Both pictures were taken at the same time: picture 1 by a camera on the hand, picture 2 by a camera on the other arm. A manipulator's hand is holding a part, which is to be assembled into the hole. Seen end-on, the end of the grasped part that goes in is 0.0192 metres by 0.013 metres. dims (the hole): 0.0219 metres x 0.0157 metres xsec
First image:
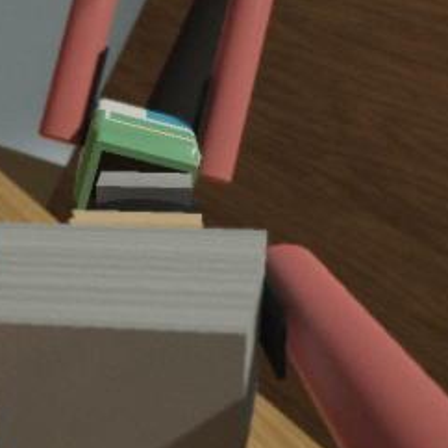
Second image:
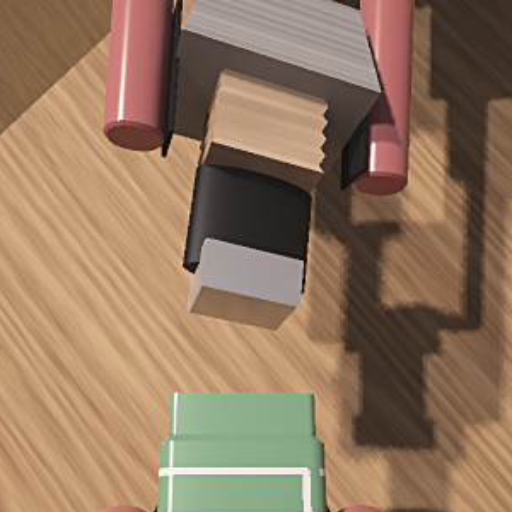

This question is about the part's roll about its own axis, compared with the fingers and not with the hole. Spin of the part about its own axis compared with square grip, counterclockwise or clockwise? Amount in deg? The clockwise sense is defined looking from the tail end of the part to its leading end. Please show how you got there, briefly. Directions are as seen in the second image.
Across its leading end, its midline runs from (195,299) to (285,319)
Square in the fingers, that would run from (195,299) to (285,319)
So it's rolled about 0°
=> 0°

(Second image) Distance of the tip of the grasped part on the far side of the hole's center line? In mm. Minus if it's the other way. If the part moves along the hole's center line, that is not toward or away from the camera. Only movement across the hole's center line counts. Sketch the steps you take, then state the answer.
The second image: leading end at (241,309), hole at (242,409)
The first image: leading end at (146,199), hole at (137,190)
Let g be the gap along the axis, d the offset away from the second image's camera, and s the offset to the right in the second image
s ≈ -0.1 mm
In the second image it looks 19.1 mm out along the axis: 0.96 g - 0.29 d = 19.1
In the first image it looks 2.1 mm out along the axis: 0.39 g + 0.87 d - 0.29 s = 2.1
Solving: g = 18.2 mm, d = -5.8 mm
=> -5.8

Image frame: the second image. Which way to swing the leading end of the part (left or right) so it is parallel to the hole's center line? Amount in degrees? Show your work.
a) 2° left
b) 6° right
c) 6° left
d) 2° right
Leading end at (241,309)
50 mm back along its center line: (265,95)
If it were straight, that would be at (241,95)
The difference has a component of 23.6 px right
At about 4.67 px/mm, that's 23.6 / 4.67 = 5.1 mm
Its tail end leans asin(5.1 / 50) = 6° that way, so its leading end points left
=> b

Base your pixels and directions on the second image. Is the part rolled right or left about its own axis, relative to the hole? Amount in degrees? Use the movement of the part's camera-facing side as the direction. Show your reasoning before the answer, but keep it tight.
Across its leading end, its midline runs from (195,299) to (285,319)
Matched to the hole, that would run from (194,305) to (288,314)
So it's rolled about 16° right
=> Right, 16°
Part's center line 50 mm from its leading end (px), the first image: (125,326)
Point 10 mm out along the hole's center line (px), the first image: (138,207)
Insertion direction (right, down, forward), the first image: [0.00, -0.34, 0.94]
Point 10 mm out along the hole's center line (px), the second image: (242,360)
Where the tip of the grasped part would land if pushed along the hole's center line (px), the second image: (241,400)
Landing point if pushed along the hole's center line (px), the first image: (144,169)

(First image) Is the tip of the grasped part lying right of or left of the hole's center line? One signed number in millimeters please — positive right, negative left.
2.0

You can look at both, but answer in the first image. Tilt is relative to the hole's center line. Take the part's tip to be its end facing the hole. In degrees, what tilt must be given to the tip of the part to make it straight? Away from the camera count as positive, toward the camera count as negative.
-2°
